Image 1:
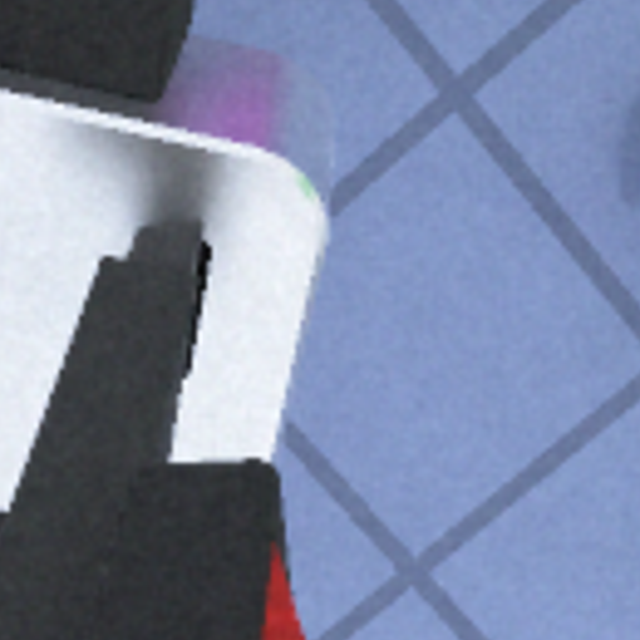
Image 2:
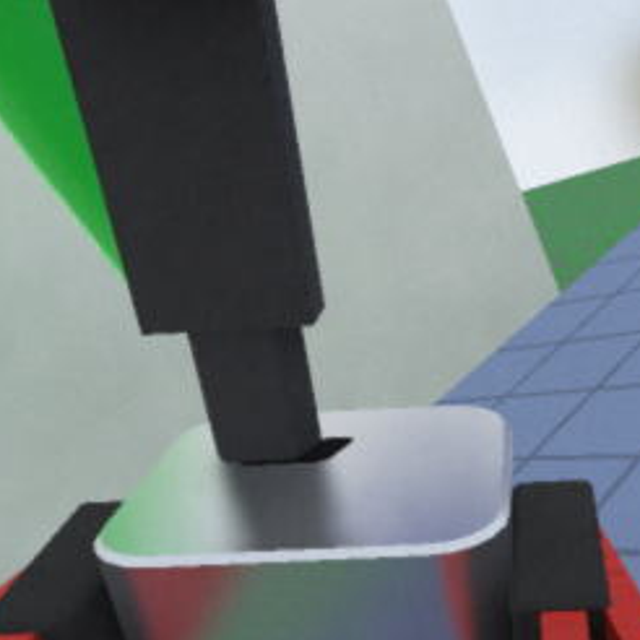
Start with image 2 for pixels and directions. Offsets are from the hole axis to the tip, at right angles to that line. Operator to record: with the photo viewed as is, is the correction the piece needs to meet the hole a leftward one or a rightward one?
Rightward
